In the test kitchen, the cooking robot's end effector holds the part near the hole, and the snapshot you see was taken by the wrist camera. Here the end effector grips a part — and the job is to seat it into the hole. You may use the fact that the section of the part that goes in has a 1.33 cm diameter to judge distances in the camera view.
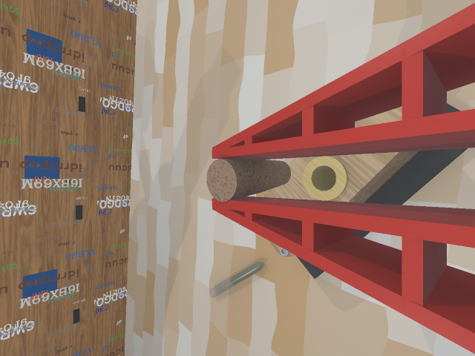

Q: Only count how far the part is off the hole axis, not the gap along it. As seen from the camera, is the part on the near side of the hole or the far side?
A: far
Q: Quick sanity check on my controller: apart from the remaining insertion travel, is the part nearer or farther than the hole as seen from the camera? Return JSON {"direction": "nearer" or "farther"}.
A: {"direction": "farther"}
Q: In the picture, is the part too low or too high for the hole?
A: It's too high in the picture.
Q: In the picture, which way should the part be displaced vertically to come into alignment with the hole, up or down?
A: Down
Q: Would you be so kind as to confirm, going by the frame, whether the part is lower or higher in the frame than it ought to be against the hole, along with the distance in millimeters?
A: Higher, 2.3 mm
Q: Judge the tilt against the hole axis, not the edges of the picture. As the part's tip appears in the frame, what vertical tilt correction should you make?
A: Tip tilted down
